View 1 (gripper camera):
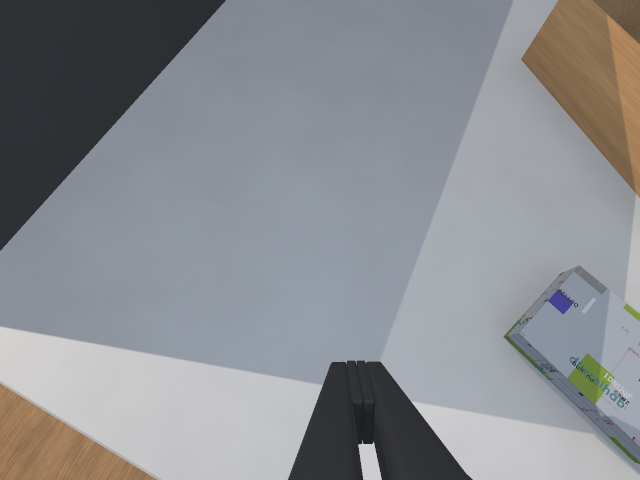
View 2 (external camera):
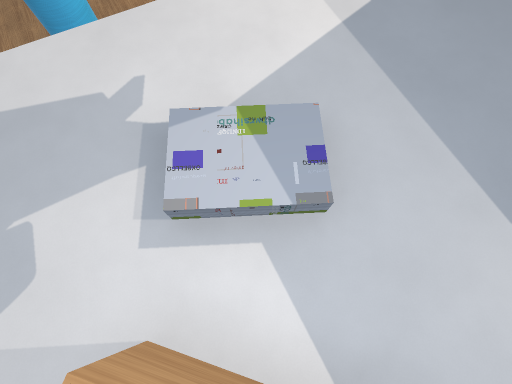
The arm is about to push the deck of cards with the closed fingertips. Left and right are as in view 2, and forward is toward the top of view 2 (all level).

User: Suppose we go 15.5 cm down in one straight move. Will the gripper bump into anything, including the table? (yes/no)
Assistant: yes
